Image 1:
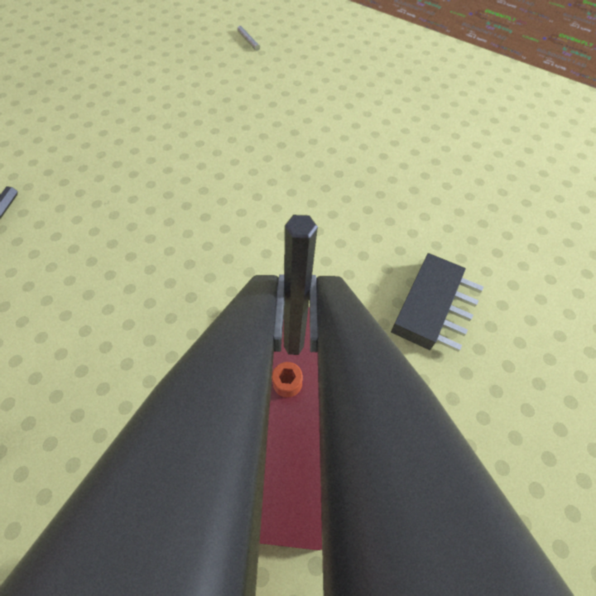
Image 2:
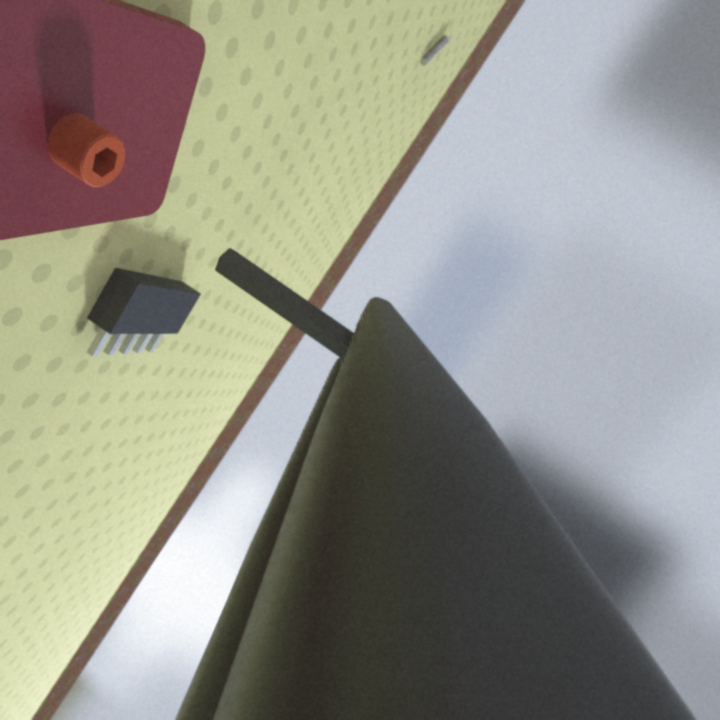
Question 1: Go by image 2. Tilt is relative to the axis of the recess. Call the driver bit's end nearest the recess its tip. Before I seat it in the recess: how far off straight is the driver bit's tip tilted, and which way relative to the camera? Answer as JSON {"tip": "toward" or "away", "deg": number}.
{"tip": "toward", "deg": 2}
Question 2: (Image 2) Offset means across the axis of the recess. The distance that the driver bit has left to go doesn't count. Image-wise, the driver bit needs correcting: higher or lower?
Higher
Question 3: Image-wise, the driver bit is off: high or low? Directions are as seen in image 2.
Low
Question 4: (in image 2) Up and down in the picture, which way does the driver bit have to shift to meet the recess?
Up
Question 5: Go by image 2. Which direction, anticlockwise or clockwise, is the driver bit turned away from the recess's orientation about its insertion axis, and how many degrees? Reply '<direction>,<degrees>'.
anticlockwise,5
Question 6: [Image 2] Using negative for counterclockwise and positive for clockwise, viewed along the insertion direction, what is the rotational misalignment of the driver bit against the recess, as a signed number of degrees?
-5°
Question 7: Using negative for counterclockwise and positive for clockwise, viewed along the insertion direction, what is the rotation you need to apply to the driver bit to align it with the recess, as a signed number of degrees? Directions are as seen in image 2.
+5°
